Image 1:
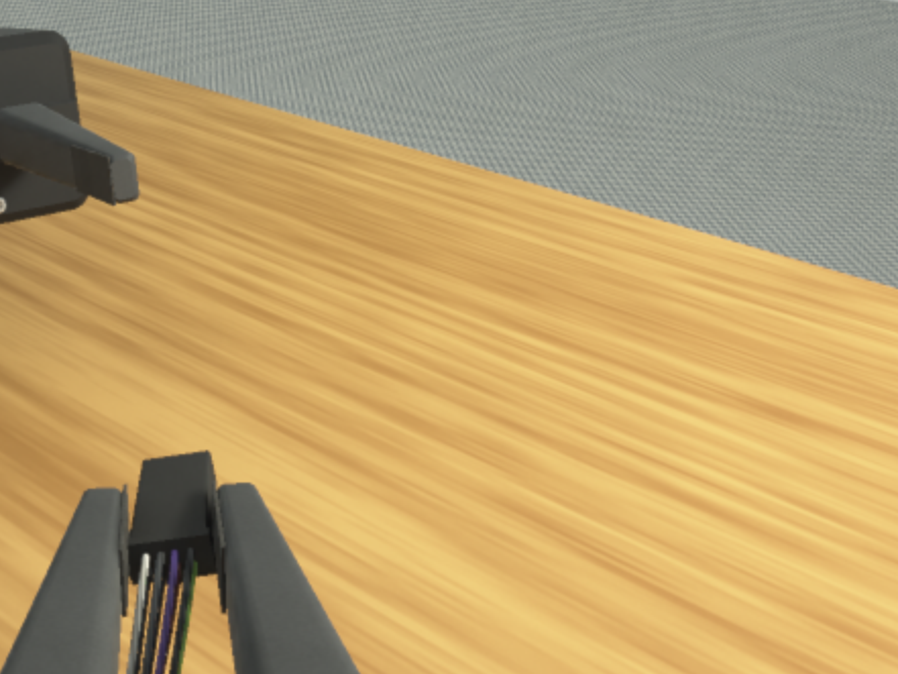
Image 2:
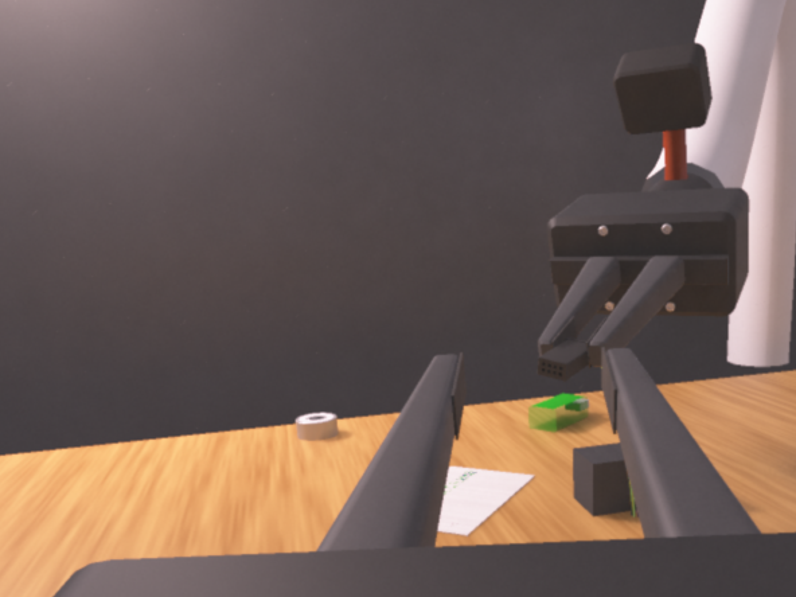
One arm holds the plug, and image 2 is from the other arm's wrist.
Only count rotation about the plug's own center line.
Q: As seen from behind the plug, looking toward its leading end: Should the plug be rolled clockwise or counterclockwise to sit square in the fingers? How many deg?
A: Clockwise, 10°
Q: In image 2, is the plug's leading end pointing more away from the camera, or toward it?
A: Toward
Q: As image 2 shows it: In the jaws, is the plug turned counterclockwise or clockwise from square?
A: Clockwise
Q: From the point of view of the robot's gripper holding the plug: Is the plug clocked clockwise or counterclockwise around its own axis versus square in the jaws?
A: Counterclockwise
